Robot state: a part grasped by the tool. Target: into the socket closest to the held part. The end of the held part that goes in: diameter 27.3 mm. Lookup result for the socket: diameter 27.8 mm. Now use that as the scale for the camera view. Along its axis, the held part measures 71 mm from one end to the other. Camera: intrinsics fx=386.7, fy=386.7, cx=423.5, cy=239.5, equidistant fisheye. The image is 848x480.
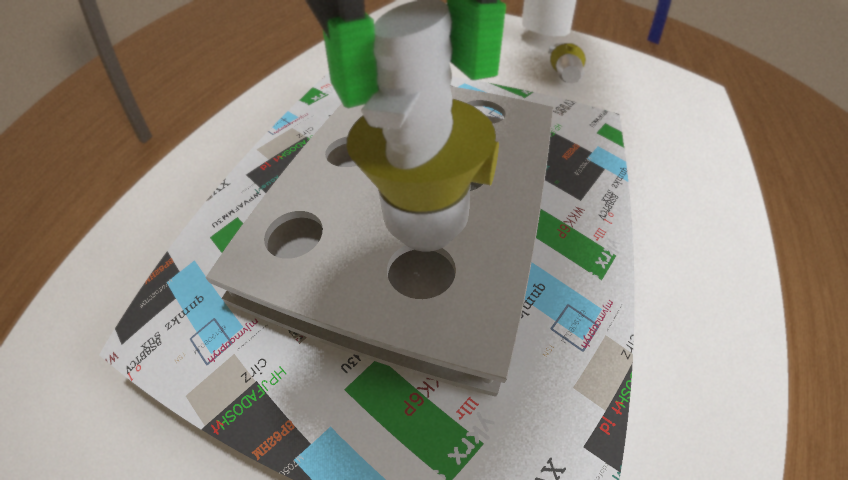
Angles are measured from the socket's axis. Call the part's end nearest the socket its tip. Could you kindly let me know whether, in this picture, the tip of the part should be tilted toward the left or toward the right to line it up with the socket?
The tip should be tilted toward the left.
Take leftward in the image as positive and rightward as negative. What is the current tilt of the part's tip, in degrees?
-3°
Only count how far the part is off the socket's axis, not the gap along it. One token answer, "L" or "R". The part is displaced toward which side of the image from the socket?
R
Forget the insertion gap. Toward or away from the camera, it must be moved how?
Away from the camera
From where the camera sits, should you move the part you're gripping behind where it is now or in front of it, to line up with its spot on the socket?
Behind
